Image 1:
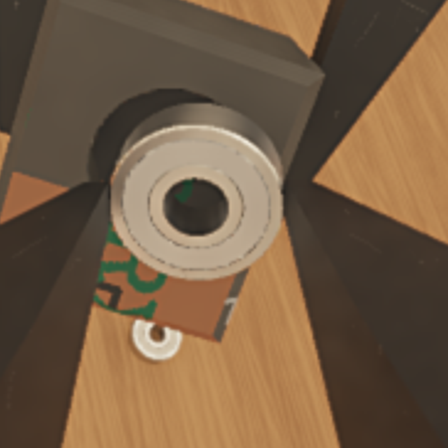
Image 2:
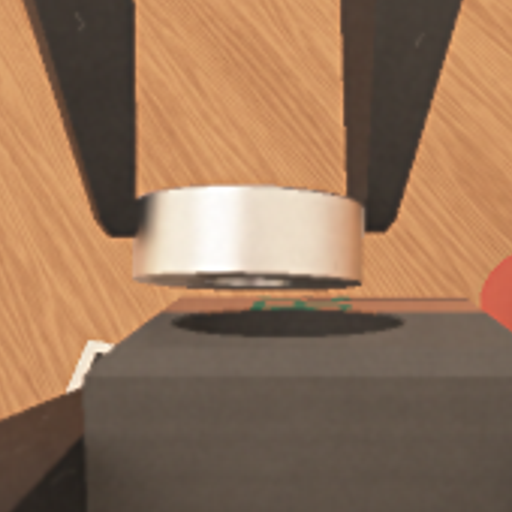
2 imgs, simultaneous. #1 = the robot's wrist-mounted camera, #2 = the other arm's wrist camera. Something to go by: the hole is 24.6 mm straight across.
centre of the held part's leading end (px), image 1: x=199, y=180
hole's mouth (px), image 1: x=170, y=170
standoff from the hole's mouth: 4.2 mm
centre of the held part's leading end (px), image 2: x=248, y=282
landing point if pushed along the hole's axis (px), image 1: x=199, y=172

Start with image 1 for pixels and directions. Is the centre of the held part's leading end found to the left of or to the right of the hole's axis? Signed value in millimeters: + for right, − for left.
4.4

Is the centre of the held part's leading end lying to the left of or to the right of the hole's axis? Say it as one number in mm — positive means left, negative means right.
-4.4
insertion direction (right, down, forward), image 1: [-0.01, -0.31, 0.95]
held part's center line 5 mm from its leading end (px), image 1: x=197, y=196
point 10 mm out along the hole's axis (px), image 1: x=168, y=191
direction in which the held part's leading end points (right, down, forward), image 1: [0.06, -0.46, 0.89]

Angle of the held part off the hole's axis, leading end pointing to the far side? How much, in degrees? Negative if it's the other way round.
-9

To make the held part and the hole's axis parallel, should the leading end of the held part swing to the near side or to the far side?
far side
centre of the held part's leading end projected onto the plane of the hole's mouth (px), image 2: x=249, y=321

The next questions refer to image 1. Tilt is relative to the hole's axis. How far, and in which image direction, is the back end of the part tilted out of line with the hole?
4° to the left

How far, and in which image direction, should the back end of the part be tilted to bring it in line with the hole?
4° to the right
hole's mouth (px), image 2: x=289, y=320
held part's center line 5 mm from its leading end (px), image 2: x=249, y=235
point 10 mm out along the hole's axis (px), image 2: x=288, y=226
